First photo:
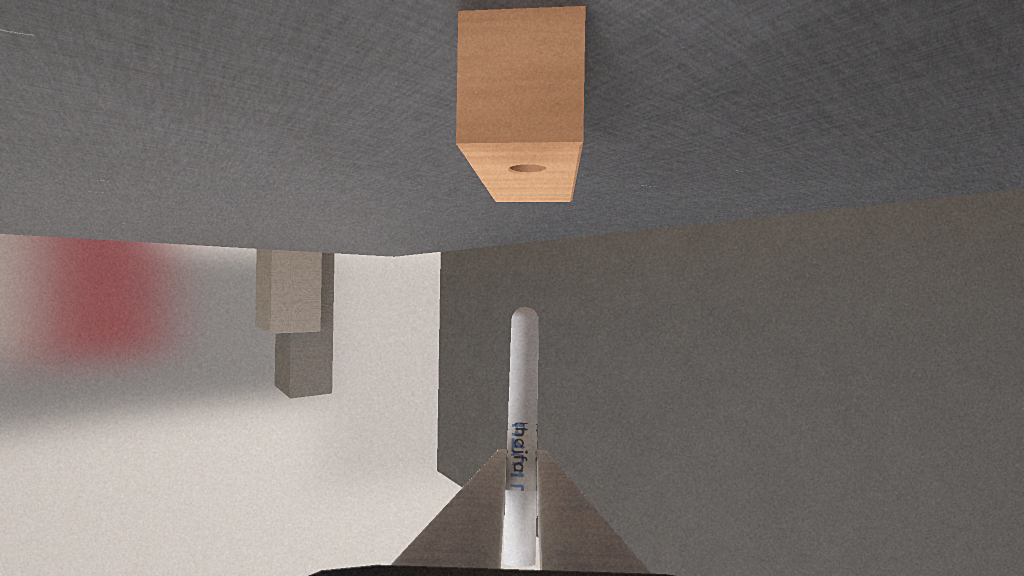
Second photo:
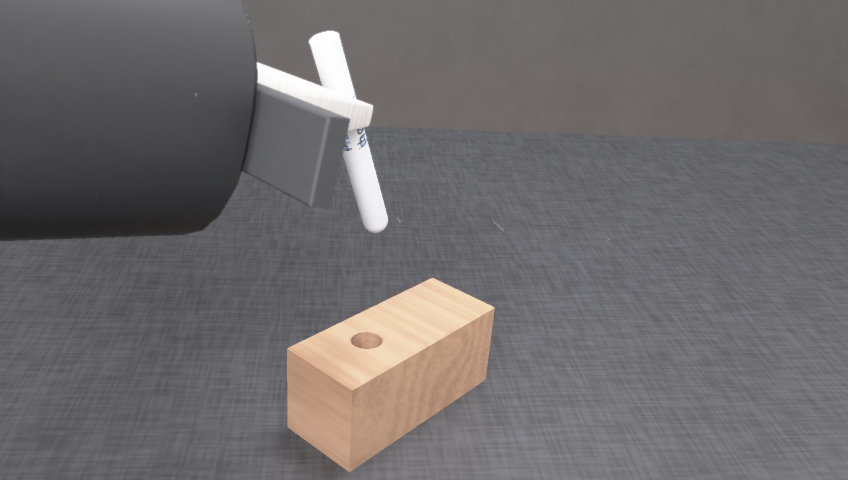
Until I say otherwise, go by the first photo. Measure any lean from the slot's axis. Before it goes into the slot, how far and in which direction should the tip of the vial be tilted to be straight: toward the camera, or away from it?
20° toward the camera
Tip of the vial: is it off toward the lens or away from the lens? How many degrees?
Away from the lens, 20°
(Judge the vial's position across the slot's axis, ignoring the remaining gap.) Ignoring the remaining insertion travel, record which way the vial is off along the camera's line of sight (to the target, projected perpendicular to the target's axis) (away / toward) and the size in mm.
Away, 3.0 mm
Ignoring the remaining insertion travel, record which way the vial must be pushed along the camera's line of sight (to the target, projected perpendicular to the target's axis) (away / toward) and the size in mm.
Toward, 3.0 mm
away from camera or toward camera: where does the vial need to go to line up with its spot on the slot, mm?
toward camera, 3.0 mm
